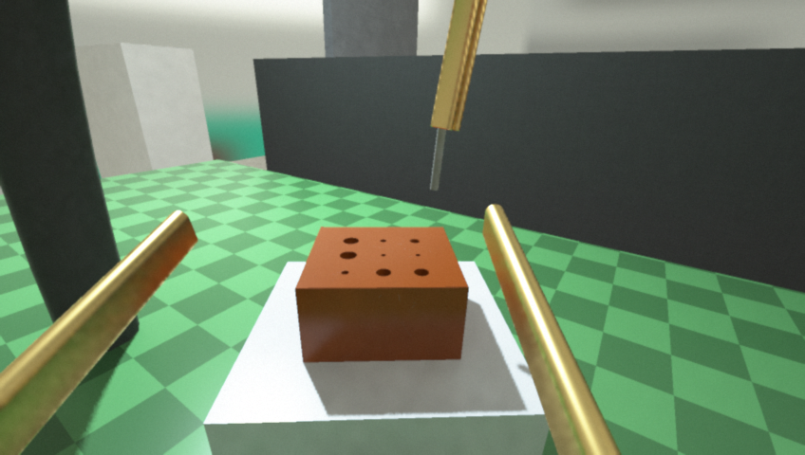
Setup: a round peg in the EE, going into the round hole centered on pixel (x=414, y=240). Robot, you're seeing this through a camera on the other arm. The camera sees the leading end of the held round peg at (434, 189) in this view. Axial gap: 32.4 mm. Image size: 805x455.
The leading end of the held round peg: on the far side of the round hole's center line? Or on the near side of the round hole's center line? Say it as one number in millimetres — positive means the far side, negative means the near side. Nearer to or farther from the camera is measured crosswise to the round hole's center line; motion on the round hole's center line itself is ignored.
-3.9
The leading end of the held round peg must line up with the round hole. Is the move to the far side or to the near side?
Far side
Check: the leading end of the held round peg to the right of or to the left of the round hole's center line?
Right
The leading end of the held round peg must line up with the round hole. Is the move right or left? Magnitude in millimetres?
9.0 mm left
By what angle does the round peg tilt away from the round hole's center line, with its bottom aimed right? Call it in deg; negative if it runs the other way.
-4
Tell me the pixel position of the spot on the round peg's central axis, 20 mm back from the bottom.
(438, 151)
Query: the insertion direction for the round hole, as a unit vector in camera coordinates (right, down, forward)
[-0.02, 0.92, 0.39]
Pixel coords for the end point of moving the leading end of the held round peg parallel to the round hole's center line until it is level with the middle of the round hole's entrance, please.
(430, 244)
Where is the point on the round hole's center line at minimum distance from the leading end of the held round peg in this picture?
(417, 186)
